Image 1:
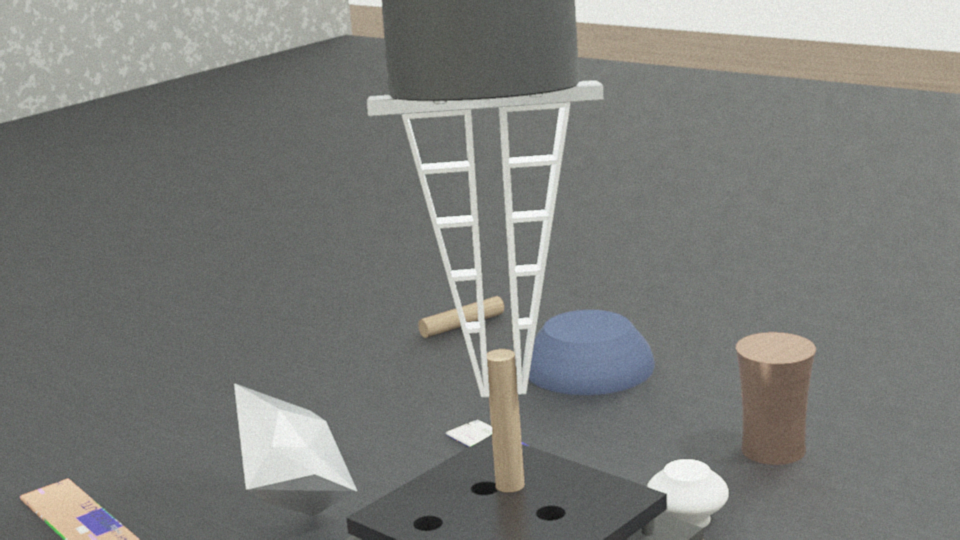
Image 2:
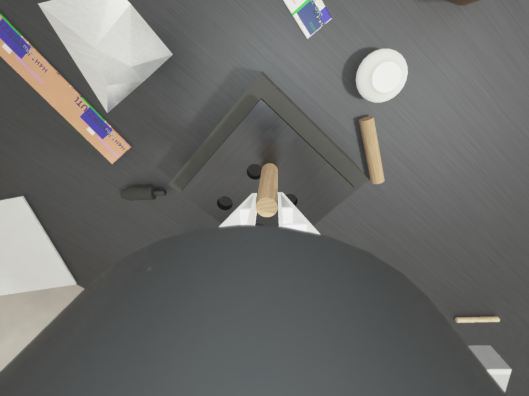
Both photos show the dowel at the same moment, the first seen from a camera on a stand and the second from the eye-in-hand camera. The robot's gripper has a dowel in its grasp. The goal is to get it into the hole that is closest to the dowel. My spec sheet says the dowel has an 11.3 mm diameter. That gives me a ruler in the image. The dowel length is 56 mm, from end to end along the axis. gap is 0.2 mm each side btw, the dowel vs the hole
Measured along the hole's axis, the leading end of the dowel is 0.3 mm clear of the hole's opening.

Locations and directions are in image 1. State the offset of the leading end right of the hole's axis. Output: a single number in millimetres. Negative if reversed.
10.1

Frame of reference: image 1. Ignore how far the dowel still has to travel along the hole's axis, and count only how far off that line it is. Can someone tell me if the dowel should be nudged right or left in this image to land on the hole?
It should be nudged left.

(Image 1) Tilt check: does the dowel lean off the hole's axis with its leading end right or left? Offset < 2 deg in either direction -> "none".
none

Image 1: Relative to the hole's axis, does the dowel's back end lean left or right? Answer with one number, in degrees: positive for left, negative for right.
1

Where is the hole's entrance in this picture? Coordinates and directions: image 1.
[484, 488]

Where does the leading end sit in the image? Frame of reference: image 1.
[510, 485]

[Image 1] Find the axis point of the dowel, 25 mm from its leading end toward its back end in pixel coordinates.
[505, 428]

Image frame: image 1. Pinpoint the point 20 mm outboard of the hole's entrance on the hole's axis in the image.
[482, 443]

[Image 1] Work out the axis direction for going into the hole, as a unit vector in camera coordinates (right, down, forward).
[0.06, 0.94, 0.35]

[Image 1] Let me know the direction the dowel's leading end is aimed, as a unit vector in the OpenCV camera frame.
[0.08, 0.94, 0.33]

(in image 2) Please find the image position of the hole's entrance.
[255, 171]

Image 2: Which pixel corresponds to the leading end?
[269, 171]

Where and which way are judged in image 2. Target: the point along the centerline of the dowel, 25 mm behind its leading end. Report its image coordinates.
[268, 184]

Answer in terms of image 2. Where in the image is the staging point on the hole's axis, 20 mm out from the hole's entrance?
[253, 182]

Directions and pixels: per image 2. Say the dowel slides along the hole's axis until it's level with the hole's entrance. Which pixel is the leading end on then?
[269, 170]

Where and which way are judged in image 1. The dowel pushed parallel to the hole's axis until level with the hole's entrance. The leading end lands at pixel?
[510, 485]

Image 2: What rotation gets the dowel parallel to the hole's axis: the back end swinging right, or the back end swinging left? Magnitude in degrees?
1 deg right

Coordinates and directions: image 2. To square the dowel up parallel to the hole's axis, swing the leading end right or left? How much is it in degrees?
1 deg left
